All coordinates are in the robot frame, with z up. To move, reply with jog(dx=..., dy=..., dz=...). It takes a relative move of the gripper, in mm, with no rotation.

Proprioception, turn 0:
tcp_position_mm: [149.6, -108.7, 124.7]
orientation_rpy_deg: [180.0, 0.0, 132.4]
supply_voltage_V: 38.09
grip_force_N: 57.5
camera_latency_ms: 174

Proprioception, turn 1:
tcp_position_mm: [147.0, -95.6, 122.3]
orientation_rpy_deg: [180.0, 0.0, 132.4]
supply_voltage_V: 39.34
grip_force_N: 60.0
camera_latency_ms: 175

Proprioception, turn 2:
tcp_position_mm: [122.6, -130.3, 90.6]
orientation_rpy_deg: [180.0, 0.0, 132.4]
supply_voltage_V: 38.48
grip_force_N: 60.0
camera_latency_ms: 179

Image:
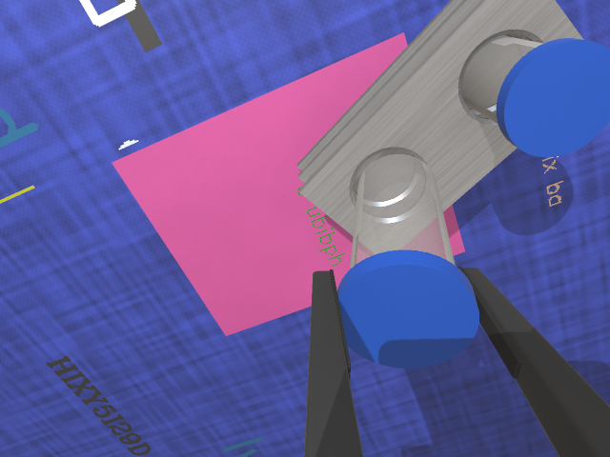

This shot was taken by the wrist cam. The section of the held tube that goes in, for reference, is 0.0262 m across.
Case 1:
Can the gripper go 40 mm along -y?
jog(dx=0.0, dy=-40.0, dz=0.0)
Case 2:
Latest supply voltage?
38.48 V
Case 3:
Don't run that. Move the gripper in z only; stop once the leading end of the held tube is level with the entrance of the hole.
jog(dx=0.0, dy=0.0, dz=-16.9)
